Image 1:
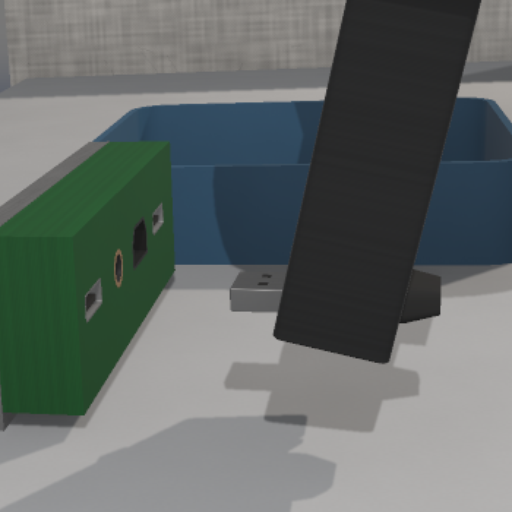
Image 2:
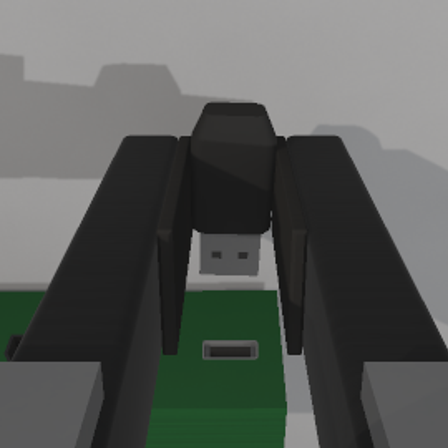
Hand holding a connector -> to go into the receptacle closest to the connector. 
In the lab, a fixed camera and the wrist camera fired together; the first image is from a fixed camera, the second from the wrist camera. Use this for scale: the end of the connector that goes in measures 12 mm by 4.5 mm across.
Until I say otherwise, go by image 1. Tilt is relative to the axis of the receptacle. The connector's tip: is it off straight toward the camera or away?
Away, by 2°.
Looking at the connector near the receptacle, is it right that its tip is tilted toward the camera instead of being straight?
No
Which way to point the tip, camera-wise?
Toward the camera.
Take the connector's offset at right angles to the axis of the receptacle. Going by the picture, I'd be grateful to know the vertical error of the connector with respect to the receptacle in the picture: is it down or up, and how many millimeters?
Up, 2.1 mm
